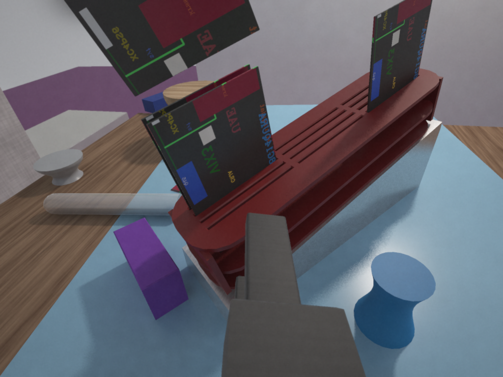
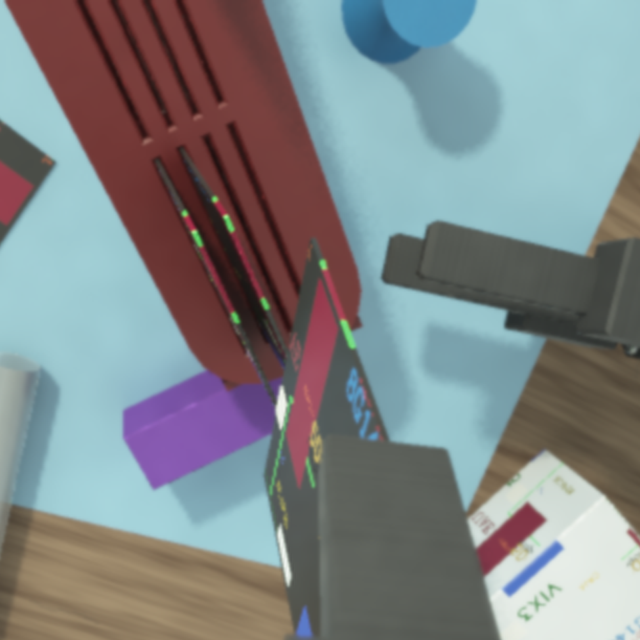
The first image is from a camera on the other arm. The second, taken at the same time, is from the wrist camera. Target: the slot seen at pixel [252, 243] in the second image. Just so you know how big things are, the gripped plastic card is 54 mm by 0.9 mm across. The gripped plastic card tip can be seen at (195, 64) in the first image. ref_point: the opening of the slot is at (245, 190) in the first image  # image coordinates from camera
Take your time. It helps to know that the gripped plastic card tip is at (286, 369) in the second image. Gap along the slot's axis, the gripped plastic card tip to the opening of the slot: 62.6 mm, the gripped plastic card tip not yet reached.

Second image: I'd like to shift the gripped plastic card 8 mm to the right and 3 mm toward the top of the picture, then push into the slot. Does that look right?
No. Swing the gripped plastic card's rear end 6 deg to the right and 10 deg toward the top of the picture, pivoting on its leading end. Turn it 29 deg anticlockwise, as seen from its rear end. Then make that move, and push it straight in.
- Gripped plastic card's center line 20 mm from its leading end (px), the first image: (164, 7)
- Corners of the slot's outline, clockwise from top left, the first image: (201, 219), (281, 162), (283, 163), (203, 221)
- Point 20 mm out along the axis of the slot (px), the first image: (235, 159)
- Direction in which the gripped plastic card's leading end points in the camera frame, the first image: [0.41, 0.70, 0.59]
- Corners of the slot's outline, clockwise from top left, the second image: (205, 141), (210, 139), (292, 329), (288, 331)
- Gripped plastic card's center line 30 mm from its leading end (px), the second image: (315, 484)
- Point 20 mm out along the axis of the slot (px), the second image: (271, 271)
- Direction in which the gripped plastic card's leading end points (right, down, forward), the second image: [-0.18, -0.68, 0.71]
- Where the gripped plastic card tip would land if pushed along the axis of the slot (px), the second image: (222, 256)
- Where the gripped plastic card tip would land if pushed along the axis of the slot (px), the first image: (236, 183)
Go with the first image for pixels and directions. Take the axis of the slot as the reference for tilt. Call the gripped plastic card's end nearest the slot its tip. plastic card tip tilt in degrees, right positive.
11
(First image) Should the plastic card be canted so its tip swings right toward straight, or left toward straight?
Left
